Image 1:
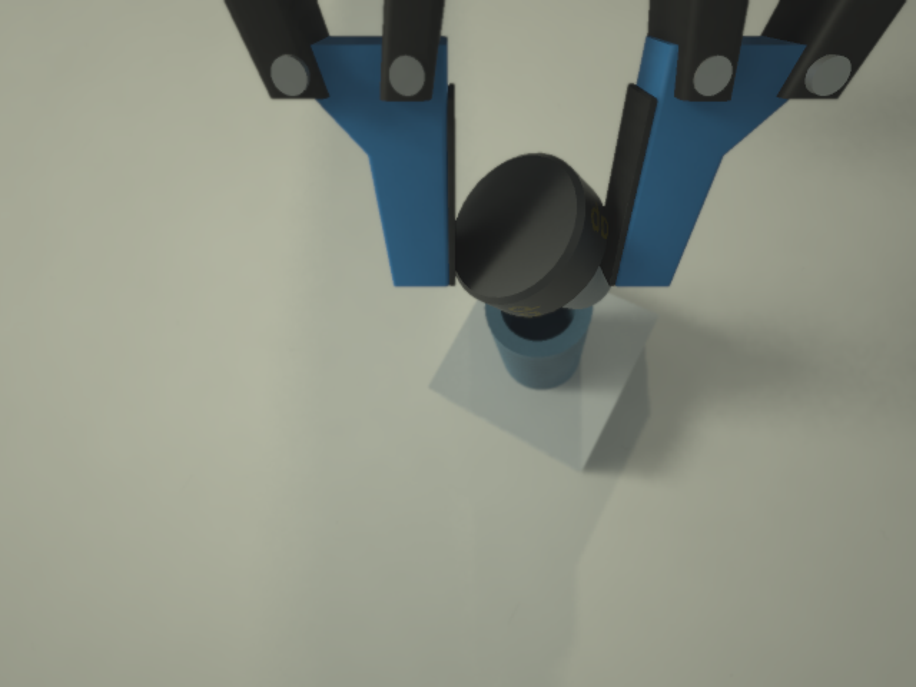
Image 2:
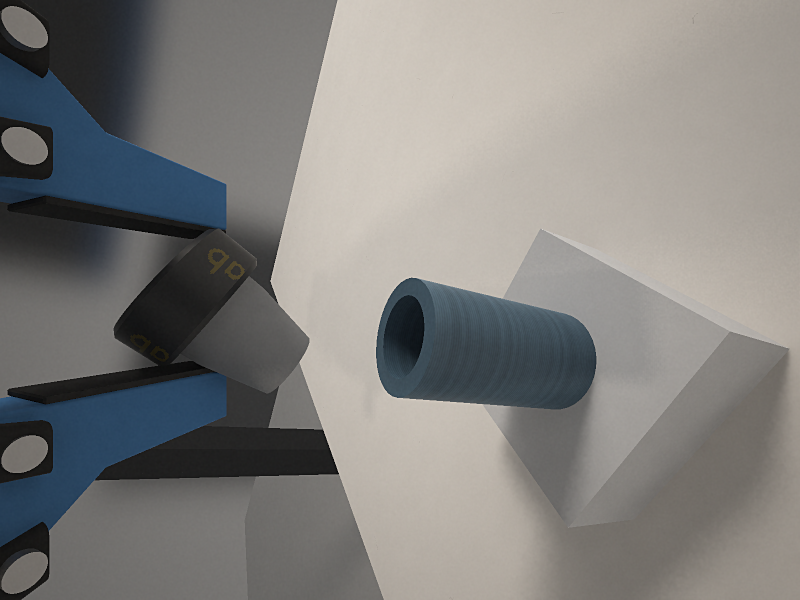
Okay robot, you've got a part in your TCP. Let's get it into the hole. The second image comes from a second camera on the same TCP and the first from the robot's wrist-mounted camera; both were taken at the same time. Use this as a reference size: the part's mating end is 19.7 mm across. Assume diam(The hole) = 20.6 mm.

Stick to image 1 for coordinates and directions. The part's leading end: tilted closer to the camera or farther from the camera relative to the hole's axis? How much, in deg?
Farther, 4°
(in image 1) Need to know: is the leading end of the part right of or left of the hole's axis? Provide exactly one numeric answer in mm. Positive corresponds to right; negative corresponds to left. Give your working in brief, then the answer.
Leading end at [582, 276], hole at [537, 305]
Gap along the axis ≈ 25.6 mm
Pushed straight in, it lands at [576, 313]
Its miss has a component of 38.5 px right
Scale that way ≈ 3.75 px/mm
Offset = 38.5 / 3.75 = 10.3 mm
Final answer: +10.3
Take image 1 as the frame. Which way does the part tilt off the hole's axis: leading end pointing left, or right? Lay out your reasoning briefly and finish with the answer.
Leading end at [582, 276]
20 mm back along its center line: [535, 244]
If it were straight, that would be at [589, 233]
The difference has a component of 52.9 px left
At about 5.57 px/mm, that's 52.9 / 5.57 = 9.5 mm
Its back end leans asin(9.5 / 20) = 28° that way, so its leading end points right
Final answer: Right
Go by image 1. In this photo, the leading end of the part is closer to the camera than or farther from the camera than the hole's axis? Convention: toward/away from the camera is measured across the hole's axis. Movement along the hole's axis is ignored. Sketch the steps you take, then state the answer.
Image 1: leading end at [582, 276], hole at [537, 305]
Image 2: leading end at [287, 364], hole at [401, 336]
Let g be the gap along the axis, d the offset away from image 1's camera, and s the offset to the right in image 1
s ≈ 10.3 mm
In image 1 it looks 5.5 mm out along the axis: 0.33 g + 0.94 d - 0.11 s = 5.5
In image 2 it looks 24.1 mm out along the axis: 0.88 g - 0.47 d + 0.05 s = 24.1
Solving: g = 25.7 mm, d = -2.0 mm
Final answer: Closer
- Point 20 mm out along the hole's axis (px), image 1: [535, 276]
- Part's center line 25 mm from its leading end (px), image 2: [186, 292]
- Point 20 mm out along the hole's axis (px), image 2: [323, 323]
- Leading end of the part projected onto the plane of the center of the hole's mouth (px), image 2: [390, 374]
